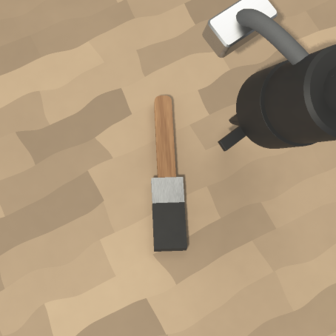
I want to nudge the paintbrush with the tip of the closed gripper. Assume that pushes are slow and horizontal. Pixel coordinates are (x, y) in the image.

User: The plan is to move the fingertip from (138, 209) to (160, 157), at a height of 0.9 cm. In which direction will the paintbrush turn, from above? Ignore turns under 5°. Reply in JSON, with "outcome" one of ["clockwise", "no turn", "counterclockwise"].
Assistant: {"outcome": "no turn"}
